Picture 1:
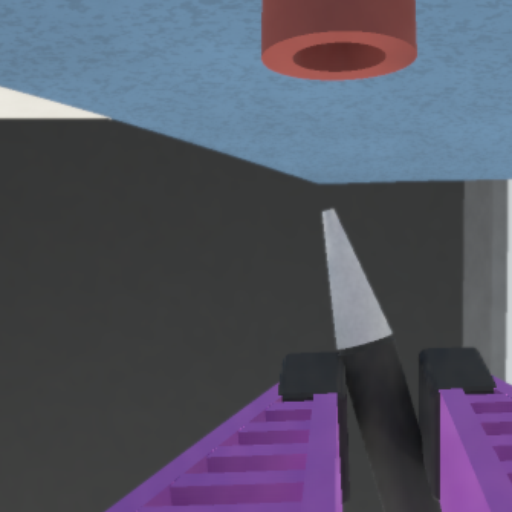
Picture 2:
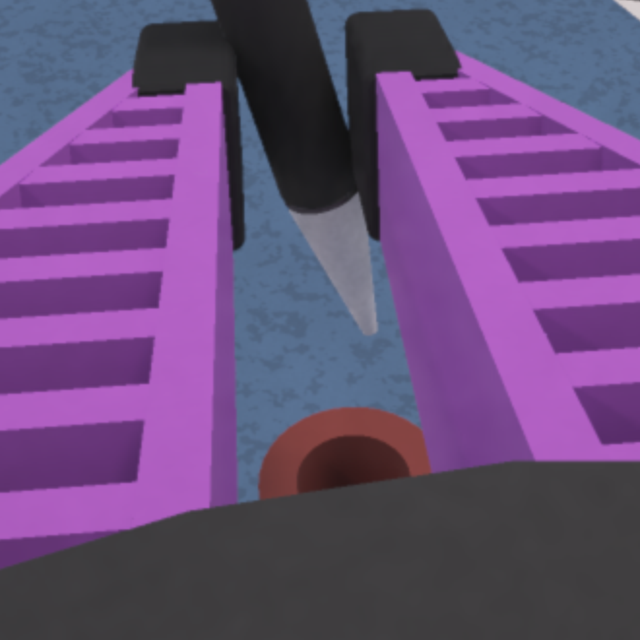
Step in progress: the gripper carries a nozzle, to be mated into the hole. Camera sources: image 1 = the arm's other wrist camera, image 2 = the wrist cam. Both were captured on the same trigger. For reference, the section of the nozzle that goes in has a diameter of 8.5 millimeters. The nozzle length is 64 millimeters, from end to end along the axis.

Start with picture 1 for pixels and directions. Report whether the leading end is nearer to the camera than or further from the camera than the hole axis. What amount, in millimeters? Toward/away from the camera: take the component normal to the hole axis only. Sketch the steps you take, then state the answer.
Picture 1: leading end at (327, 210), hole at (339, 57)
Picture 2: leading end at (370, 330), hole at (353, 480)
Let g be the gap along the axis, d the offset away from picture 1's camera, and s the offset to the right in picture 1
s ≈ -2.1 mm
In picture 1 it looks 22.5 mm out along the axis: 0.95 g + 0.32 d = 22.5
In picture 2 it looks 16.2 mm out along the axis: 0.62 g + 0.78 d - 0.06 s = 16.2
Solving: g = 22.9 mm, d = 2.4 mm
Answer: further, 2.4 mm
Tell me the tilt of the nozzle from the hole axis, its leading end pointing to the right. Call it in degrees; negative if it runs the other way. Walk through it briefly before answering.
Leading end at (327, 210)
30 mm back along its center line: (382, 403)
If it were straight, that would be at (334, 413)
The difference has a component of 48.7 px to the right
At about 6.71 px/mm, that's 48.7 / 6.71 = 7.3 mm
Its back end leans asin(7.3 / 30) = 14° that way, so its leading end points to the left
Answer: -14
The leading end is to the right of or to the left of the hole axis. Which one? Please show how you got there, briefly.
Leading end at (327, 210), hole at (339, 57)
Gap along the axis ≈ 22.9 mm
Pushed straight in, it lands at (325, 63)
Its miss has a component of 14.4 px to the left
Scale that way ≈ 6.68 px/mm
Offset = 14.4 / 6.68 = 2.2 mm
Answer: left
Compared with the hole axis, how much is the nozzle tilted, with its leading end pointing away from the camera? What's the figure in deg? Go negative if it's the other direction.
-5
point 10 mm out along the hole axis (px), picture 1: (340, 121)
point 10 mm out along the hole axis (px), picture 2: (353, 424)
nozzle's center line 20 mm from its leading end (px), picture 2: (322, 189)
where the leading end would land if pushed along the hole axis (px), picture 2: (369, 462)
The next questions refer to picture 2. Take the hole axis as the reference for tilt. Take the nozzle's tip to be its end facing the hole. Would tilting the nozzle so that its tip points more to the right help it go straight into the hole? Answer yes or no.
no
